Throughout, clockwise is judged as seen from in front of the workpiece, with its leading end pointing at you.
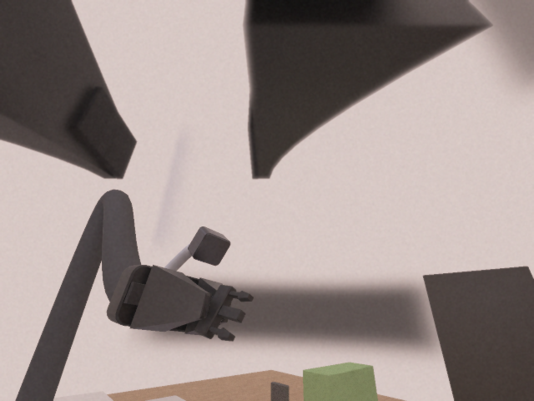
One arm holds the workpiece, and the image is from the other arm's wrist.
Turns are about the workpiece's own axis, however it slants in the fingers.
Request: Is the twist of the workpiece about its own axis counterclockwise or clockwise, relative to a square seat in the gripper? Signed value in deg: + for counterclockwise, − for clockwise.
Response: -20
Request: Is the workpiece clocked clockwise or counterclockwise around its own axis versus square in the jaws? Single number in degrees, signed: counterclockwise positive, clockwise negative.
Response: -20
